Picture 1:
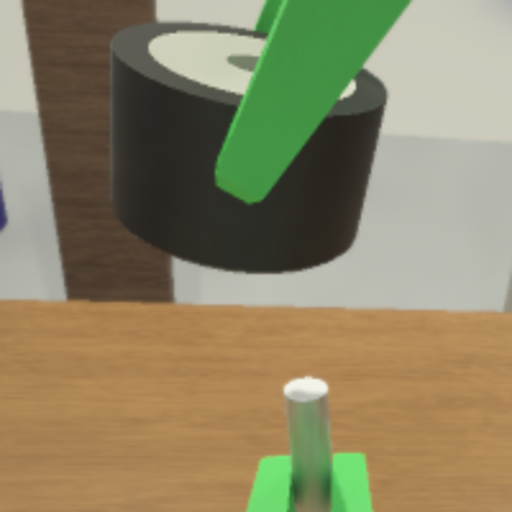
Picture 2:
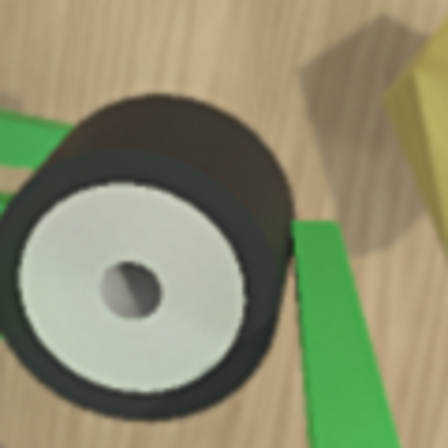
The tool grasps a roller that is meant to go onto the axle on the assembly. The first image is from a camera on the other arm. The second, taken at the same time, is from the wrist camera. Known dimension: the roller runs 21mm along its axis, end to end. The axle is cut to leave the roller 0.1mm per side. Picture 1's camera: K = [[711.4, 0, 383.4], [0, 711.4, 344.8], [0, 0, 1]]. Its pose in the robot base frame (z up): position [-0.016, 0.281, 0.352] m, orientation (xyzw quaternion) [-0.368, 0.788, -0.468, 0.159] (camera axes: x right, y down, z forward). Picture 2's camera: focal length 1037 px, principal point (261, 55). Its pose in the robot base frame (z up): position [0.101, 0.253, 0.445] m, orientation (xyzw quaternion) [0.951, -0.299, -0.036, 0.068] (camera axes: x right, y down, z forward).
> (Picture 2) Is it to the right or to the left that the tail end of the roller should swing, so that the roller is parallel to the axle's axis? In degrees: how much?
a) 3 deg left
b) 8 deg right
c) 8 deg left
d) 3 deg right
b
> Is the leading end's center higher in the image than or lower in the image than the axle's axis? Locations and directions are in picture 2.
Higher
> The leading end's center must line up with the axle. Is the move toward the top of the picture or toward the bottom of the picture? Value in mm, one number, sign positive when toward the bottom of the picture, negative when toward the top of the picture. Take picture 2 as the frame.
7.4
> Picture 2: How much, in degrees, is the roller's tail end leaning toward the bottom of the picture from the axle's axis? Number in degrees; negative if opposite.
12
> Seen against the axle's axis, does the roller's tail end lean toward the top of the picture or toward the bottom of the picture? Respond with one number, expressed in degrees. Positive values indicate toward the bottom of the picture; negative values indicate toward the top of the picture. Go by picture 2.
12
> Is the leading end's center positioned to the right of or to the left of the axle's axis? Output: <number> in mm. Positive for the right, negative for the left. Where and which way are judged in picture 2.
2.0
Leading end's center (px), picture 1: (238, 213)
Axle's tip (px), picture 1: (305, 389)
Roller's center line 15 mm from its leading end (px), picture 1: (250, 108)
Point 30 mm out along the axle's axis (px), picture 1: (290, 206)
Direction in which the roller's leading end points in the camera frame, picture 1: [-0.22, 0.80, 0.56]
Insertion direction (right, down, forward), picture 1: [0.01, 0.88, 0.48]
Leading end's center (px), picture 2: (168, 215)
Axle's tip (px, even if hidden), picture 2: (168, 224)
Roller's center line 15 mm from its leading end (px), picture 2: (142, 267)
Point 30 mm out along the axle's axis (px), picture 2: (152, 273)
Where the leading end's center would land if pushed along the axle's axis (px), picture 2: (180, 178)
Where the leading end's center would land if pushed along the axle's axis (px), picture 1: (258, 387)
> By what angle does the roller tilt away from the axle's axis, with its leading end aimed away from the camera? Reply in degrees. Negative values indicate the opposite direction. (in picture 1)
9
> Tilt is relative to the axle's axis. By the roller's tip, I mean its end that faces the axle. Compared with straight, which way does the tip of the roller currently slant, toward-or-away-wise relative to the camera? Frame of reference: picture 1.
Away from the camera
